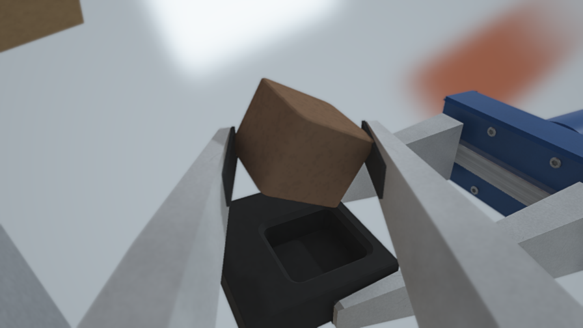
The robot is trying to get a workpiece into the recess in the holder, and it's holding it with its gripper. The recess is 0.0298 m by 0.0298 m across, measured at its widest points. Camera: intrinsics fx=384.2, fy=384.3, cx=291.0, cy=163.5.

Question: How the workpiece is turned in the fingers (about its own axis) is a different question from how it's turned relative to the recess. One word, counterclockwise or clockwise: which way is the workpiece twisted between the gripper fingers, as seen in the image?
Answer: counterclockwise
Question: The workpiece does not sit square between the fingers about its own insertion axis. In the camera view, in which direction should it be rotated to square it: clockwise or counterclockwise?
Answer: Clockwise
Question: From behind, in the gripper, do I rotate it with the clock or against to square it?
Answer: with
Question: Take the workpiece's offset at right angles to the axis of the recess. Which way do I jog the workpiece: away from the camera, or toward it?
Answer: away
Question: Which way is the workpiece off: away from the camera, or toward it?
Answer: toward
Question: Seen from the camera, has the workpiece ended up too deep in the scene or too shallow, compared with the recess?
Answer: Too shallow
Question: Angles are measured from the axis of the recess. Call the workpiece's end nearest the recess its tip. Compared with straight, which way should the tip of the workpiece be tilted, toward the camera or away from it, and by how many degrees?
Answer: Away from the camera, 11°
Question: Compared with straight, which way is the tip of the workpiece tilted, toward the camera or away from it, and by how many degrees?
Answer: Toward the camera, 11°
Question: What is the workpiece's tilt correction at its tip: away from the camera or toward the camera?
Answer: The tip needs 11° away from the camera.
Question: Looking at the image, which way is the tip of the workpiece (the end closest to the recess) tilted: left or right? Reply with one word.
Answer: left
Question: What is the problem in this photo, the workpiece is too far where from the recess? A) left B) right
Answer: A
